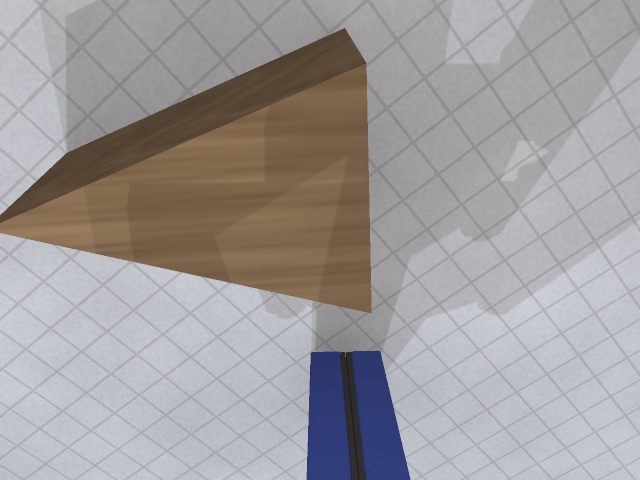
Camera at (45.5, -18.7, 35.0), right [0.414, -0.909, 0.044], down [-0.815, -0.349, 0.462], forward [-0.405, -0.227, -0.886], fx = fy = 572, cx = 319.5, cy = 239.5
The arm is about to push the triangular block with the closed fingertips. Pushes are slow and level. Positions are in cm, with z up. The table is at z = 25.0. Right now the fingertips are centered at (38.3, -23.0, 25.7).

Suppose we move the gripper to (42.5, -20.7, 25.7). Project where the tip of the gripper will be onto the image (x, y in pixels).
(330, 174)

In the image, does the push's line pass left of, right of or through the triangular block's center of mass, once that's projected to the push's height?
Right of it

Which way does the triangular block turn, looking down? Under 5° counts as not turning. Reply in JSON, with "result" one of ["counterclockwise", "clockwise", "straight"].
{"result": "counterclockwise"}
